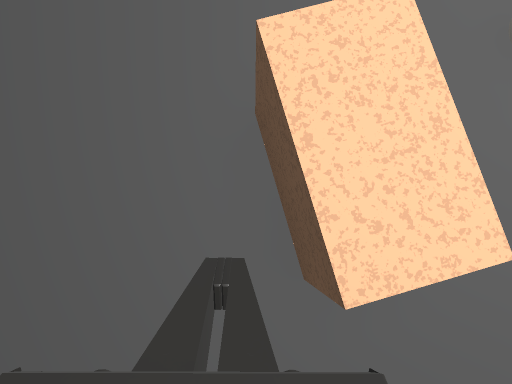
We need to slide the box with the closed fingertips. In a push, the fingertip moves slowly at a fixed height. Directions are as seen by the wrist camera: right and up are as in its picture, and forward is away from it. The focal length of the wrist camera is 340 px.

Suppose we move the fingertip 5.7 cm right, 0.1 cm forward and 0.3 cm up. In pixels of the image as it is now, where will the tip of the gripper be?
[383, 258]

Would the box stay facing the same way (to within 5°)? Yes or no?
No
